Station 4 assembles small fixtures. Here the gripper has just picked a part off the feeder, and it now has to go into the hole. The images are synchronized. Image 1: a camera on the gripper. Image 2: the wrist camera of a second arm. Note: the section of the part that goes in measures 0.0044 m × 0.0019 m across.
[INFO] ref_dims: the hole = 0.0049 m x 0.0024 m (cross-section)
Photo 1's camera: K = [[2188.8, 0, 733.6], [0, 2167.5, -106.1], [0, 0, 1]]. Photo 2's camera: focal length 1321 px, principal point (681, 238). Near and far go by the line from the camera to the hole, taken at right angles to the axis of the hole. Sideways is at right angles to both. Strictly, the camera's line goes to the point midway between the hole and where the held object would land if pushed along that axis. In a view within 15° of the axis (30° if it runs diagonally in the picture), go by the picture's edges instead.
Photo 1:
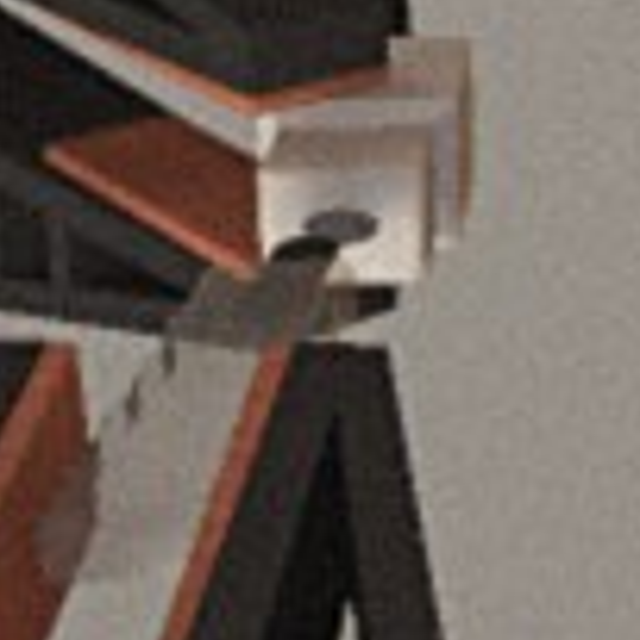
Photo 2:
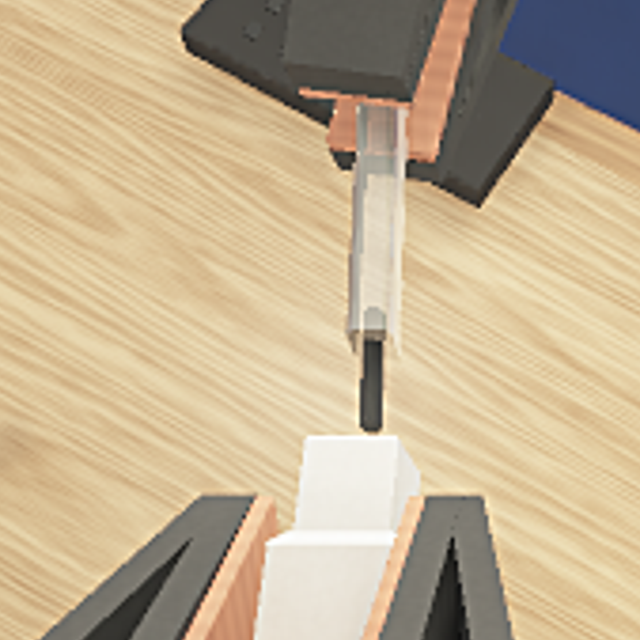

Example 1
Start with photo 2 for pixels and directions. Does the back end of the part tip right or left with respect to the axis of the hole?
Left

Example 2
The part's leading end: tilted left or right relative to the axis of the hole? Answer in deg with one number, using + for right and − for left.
4

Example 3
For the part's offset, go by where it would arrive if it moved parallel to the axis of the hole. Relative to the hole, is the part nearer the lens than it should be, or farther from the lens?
Nearer

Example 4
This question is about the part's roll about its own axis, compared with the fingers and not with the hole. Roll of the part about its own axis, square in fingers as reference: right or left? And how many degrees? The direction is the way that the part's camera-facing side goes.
Right, 5°

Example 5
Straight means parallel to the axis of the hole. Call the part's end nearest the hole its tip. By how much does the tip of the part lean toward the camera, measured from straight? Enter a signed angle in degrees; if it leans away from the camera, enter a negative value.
-3°

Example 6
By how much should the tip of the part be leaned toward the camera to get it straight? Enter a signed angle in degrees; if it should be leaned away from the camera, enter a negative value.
3°
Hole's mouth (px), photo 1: (341, 228)
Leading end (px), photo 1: (306, 248)
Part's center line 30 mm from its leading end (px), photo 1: (179, 462)
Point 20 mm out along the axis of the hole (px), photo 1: (294, 371)
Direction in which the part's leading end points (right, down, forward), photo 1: [0.02, -0.20, 0.98]
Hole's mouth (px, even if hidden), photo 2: (365, 452)
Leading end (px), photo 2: (370, 427)
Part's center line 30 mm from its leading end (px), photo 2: (382, 120)
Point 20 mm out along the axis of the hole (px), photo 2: (388, 247)
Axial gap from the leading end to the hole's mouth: 1.7 mm
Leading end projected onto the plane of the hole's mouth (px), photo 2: (368, 445)
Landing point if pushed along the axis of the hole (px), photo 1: (310, 238)

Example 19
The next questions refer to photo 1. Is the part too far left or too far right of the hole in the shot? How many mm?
Left, 1.7 mm
